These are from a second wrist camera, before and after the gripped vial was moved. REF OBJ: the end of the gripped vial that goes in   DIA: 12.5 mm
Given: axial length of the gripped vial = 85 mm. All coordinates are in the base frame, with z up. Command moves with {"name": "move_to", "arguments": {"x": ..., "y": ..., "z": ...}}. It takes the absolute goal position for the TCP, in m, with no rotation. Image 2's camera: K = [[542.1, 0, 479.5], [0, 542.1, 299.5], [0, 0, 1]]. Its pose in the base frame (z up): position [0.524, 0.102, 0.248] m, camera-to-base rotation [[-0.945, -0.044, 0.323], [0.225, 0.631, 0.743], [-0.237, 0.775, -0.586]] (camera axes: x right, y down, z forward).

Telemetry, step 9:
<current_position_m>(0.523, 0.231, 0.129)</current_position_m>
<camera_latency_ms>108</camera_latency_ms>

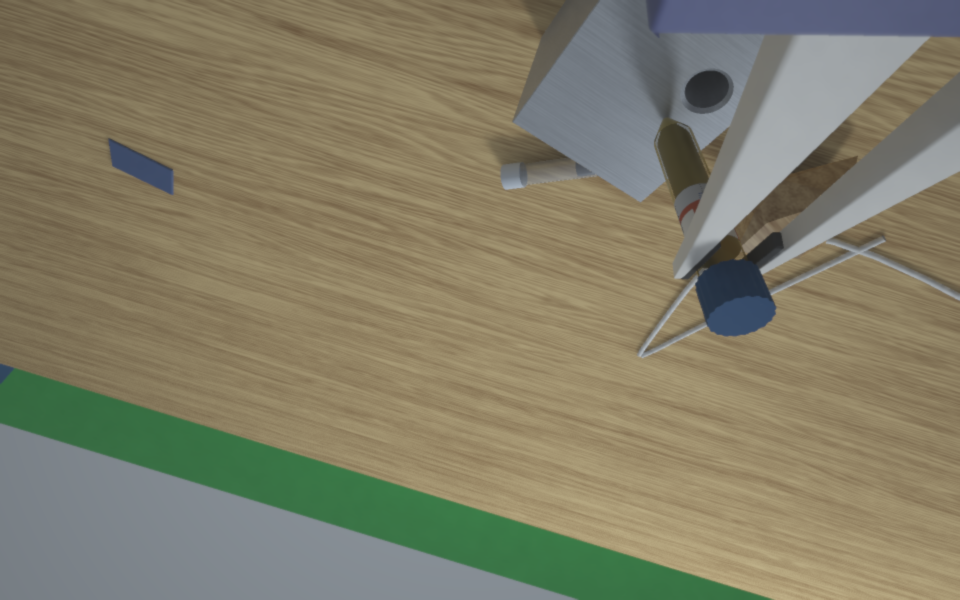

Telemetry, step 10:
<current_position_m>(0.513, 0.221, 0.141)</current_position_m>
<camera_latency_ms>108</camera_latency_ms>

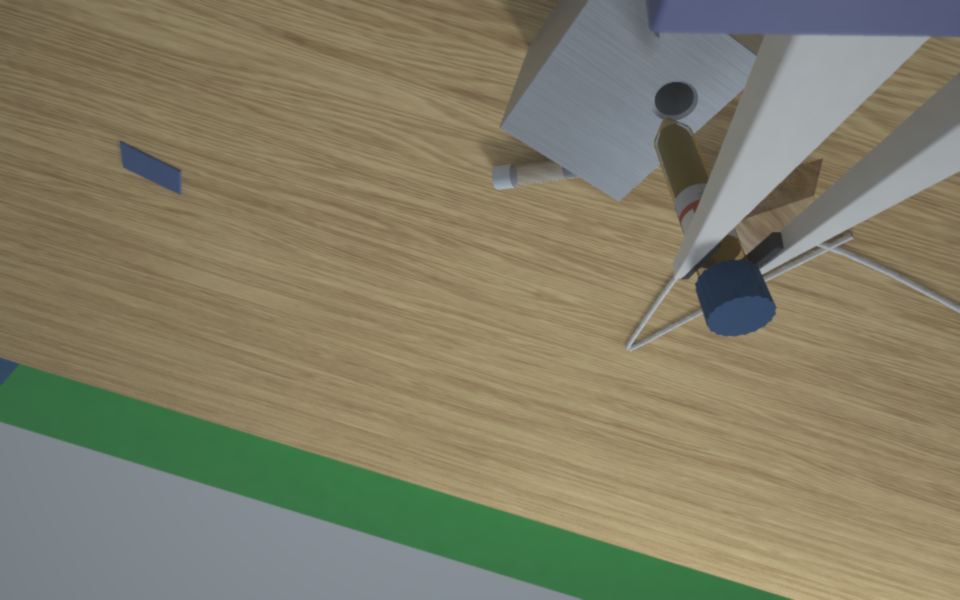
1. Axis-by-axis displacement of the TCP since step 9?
(-0.010, -0.010, 0.012)

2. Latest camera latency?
108 ms

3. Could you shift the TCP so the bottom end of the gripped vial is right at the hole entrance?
{"name": "move_to", "arguments": {"x": 0.511, "y": 0.222, "z": 0.128}}
